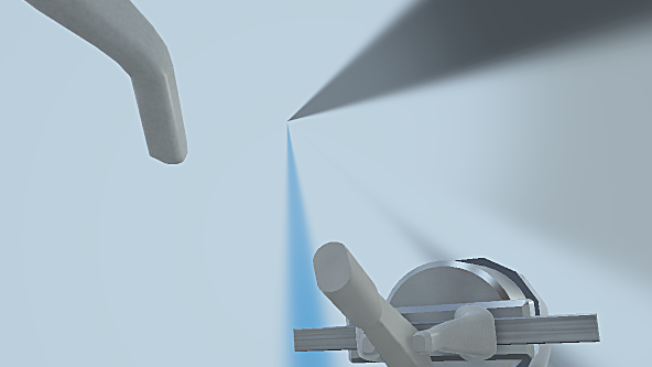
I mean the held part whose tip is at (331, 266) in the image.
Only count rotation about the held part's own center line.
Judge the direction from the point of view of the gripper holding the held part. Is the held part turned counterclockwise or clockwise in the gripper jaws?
Clockwise
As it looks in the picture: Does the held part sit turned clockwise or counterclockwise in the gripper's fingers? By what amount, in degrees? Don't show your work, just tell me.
19 degrees counterclockwise
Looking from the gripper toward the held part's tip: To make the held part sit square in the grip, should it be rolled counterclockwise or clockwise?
Counterclockwise
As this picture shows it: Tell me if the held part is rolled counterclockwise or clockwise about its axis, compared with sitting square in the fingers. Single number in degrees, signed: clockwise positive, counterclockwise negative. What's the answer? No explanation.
-19
